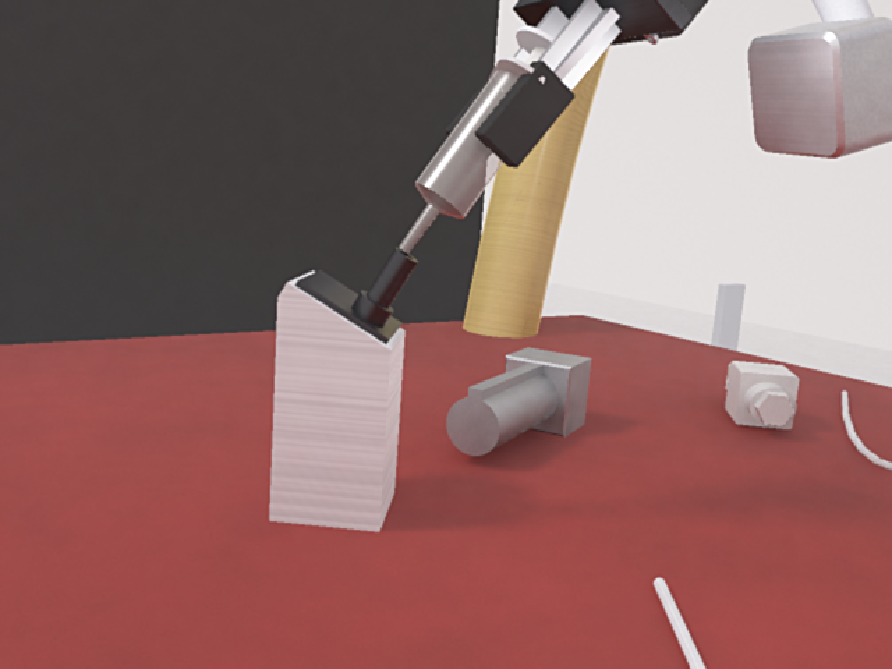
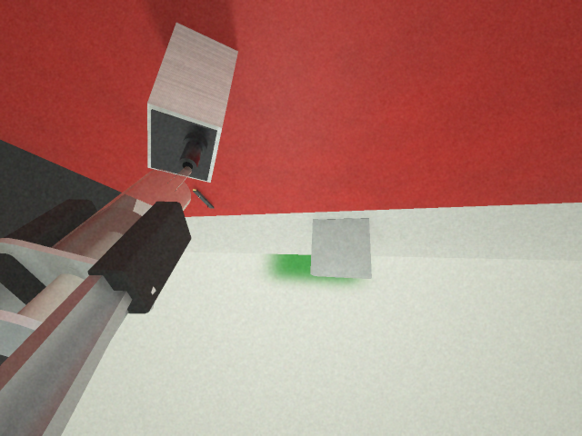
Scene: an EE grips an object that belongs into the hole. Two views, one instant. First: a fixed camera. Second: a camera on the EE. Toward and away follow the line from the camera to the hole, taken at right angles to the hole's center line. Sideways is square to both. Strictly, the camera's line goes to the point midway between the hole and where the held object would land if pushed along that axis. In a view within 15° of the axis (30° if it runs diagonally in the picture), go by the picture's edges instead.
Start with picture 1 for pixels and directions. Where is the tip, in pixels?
[403, 251]
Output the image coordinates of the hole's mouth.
[406, 255]
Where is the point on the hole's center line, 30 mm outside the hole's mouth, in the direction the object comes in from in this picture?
[455, 179]
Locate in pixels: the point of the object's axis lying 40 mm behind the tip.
[472, 155]
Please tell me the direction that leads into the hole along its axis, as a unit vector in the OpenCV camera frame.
[-0.54, 0.82, 0.18]
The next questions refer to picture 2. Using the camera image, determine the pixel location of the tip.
[188, 169]
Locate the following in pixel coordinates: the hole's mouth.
[187, 166]
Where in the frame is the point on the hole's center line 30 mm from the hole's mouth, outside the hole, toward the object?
[173, 204]
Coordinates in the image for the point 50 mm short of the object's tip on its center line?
[123, 234]
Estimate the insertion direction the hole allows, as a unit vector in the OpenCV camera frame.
[-0.13, -0.70, 0.70]
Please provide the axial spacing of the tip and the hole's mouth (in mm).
1 mm
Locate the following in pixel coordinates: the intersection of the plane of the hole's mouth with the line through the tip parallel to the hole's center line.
[188, 169]
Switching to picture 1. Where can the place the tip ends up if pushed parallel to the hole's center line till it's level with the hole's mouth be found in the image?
[402, 252]
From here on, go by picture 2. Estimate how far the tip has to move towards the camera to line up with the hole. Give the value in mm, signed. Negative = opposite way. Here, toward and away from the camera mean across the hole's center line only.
2
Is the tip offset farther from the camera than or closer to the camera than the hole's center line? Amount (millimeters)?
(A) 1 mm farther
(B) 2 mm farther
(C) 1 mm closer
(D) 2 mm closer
B
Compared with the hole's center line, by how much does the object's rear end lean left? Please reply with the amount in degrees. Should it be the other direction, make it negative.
13
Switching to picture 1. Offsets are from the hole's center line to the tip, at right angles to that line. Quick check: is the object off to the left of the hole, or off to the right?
It's off to the left.
